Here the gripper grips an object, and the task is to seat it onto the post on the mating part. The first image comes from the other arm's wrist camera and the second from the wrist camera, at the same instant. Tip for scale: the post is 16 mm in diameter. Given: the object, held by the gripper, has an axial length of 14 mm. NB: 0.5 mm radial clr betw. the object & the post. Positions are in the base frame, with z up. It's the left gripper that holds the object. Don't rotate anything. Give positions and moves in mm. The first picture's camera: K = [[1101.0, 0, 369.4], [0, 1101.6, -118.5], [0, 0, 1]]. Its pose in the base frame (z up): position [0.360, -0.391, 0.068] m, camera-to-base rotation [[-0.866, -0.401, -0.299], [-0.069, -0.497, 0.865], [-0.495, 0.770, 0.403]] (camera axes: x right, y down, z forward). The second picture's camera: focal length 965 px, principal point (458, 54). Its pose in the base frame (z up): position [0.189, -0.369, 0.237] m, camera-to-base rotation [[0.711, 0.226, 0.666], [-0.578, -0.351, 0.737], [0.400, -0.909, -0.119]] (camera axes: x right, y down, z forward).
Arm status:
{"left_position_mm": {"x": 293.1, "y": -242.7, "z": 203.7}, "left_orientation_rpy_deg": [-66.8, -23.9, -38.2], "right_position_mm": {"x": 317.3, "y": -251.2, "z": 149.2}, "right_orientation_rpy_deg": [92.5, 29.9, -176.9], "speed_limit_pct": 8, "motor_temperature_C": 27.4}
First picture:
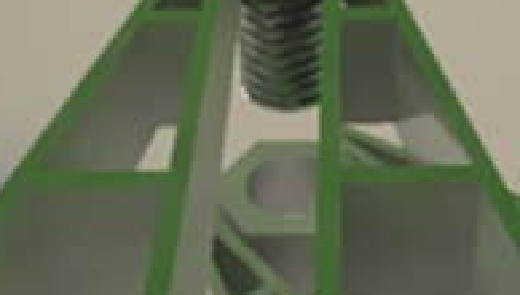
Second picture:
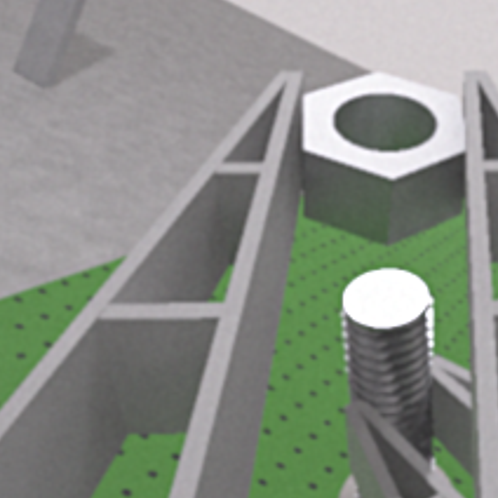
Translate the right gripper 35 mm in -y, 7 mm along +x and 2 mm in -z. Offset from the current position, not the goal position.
{"x": 7.0, "y": -35.0, "z": -2.0}
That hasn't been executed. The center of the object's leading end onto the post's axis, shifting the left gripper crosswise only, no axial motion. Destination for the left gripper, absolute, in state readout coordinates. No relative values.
{"x": 293.0, "y": -242.9, "z": 203.6}
